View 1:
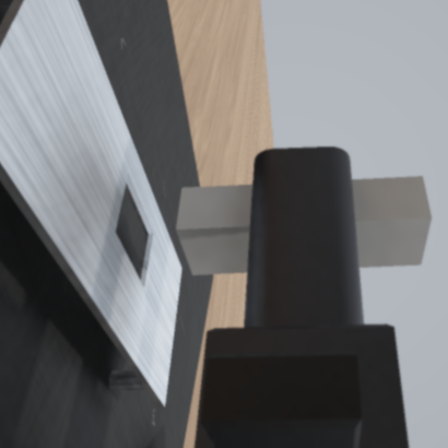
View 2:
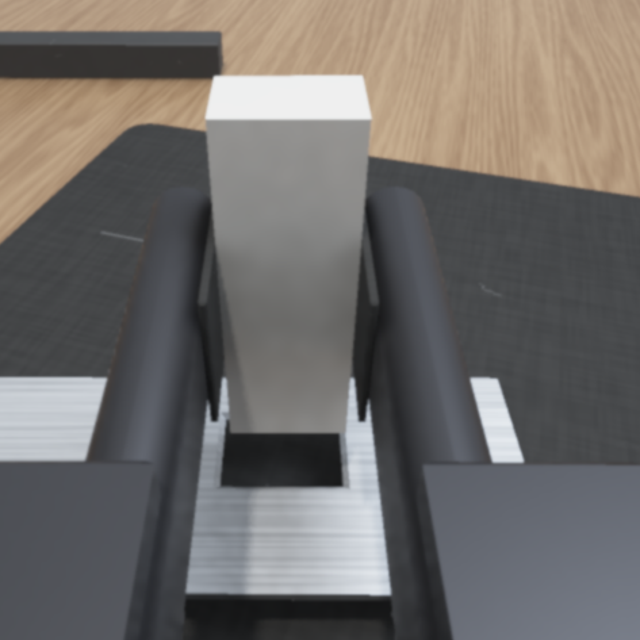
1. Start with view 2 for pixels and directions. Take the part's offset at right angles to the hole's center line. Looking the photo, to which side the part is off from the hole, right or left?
Right

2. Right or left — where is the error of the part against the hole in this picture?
Right

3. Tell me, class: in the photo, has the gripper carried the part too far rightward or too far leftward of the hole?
It has carried it too far rightward.
